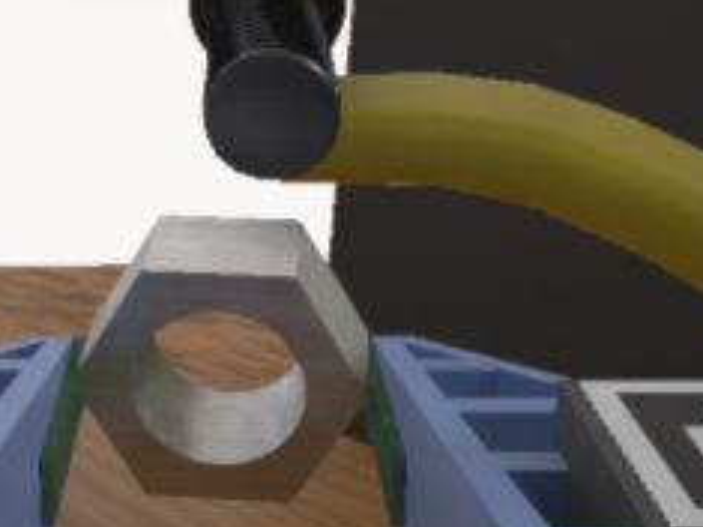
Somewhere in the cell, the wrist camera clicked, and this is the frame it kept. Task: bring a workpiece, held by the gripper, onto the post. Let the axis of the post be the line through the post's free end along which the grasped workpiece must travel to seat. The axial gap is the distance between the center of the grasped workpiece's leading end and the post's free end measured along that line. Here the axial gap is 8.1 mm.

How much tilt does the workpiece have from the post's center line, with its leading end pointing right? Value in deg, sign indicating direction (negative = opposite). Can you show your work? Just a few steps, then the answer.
Leading end at (230, 323)
10 mm back along its center line: (218, 388)
If it were straight, that would be at (228, 388)
The difference has a component of 9.9 px left
At about 13.48 px/mm, that's 9.9 / 13.48 = 0.7 mm
Its rear end leans asin(0.7 / 10) = 4° that way, so its leading end points right
Final answer: 4

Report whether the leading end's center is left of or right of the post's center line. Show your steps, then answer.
Leading end at (230, 323), post at (271, 117)
Gap along the axis ≈ 8.1 mm
Pushed straight on, it lands at (231, 278)
Its miss has a component of 39.5 px left
Scale that way ≈ 11.81 px/mm
Offset = 39.5 / 11.81 = 3.3 mm
Final answer: Left

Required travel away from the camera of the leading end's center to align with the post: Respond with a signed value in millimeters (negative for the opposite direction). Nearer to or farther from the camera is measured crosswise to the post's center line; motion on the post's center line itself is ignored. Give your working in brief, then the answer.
Leading end at (230, 323), post at (271, 117)
Gap along the axis ≈ 8.1 mm
Pushed straight on, it lands at (231, 278)
Its miss has a component of 161.3 px farther from the camera
Scale that way ≈ 10.88 px/mm
Offset = 161.3 / 10.88 = 14.8 mm
Final answer: -14.8
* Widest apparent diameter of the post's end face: 139 px
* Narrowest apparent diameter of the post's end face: 130 px
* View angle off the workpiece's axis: 29°
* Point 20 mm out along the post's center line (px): (275, 215)
